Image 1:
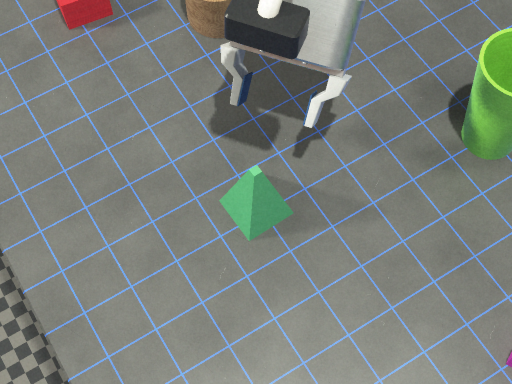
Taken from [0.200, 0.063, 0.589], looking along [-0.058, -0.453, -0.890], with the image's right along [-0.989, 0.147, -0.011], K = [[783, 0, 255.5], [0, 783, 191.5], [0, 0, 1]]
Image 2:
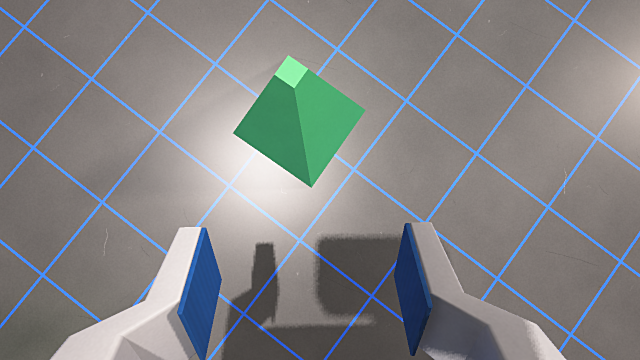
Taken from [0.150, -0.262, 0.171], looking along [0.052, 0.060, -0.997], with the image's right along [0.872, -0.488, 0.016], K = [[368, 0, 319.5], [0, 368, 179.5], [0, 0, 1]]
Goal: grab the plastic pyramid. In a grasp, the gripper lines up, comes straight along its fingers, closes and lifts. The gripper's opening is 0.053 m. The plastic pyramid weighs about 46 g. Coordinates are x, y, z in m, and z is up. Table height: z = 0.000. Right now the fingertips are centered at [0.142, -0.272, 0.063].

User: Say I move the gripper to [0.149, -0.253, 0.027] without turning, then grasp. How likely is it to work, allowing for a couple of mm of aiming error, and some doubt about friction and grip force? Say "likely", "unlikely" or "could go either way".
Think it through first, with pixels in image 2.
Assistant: Open fingertips: [231, 191] and [367, 188]
Their height above the table: 0.027 m
Way in: clear.
Between the pads: nothing. They close 0.008 m short of it.
Answer: unlikely

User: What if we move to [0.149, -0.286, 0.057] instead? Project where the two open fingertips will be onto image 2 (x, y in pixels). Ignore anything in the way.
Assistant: [262, 278] and [435, 274]

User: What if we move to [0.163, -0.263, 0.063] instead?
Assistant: [263, 192] and [443, 188]
